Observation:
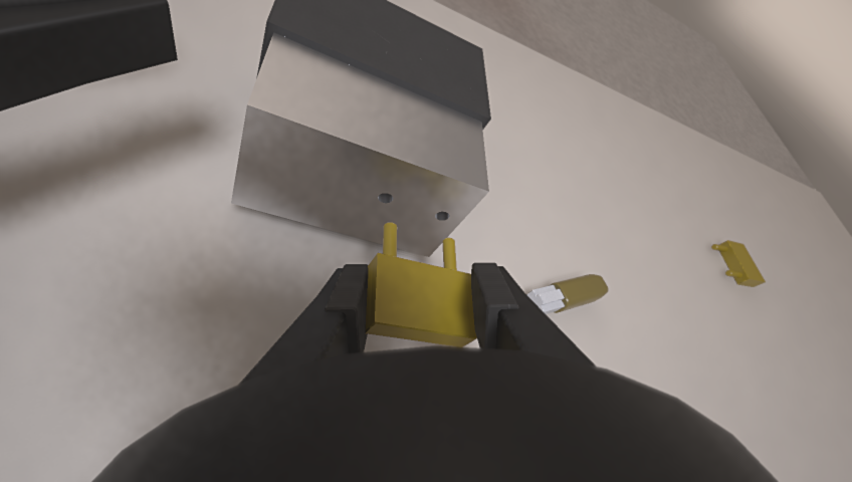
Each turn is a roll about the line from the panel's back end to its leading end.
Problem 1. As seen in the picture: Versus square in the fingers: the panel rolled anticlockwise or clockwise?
Clockwise
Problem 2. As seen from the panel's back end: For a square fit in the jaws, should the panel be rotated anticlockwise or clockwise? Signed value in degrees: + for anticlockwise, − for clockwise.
25.6
